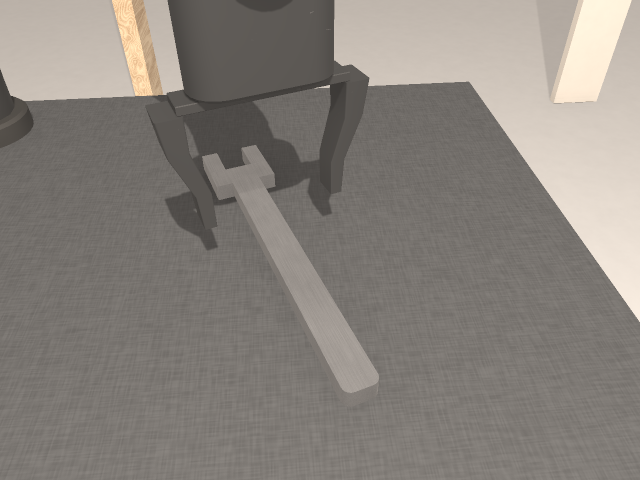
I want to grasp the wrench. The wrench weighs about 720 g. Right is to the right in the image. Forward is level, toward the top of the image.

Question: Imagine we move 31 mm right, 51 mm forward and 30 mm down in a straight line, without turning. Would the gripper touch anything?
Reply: Yes.
